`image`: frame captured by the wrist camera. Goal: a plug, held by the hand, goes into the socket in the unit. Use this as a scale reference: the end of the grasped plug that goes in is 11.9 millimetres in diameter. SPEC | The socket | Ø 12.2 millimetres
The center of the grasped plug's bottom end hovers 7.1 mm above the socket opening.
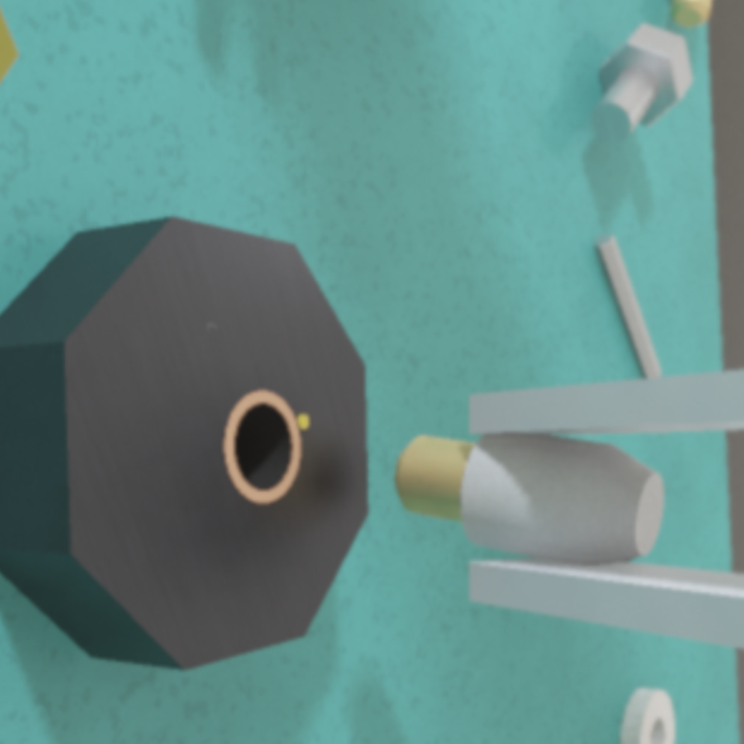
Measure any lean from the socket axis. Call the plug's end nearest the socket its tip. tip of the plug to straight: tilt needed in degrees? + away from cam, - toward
+2.7°
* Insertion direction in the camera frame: [-0.87, 0.00, 0.49]
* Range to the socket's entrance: 14.4 cm
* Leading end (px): (408, 472)
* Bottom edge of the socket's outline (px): (264, 491)
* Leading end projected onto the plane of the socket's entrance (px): (370, 472)
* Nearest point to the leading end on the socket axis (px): (305, 446)
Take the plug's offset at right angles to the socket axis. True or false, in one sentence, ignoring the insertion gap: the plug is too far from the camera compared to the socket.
True, it is too far from the camera.
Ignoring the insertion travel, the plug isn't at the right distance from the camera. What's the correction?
Bring it closer to the camera.
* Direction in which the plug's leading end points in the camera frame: [-0.88, -0.14, 0.45]
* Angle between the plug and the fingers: 27.4°
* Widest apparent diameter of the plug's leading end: 54 px
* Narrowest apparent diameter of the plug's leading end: 27 px
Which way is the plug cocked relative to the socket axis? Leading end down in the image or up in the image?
Up
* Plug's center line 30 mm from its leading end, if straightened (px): (588, 473)
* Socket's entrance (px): (264, 446)
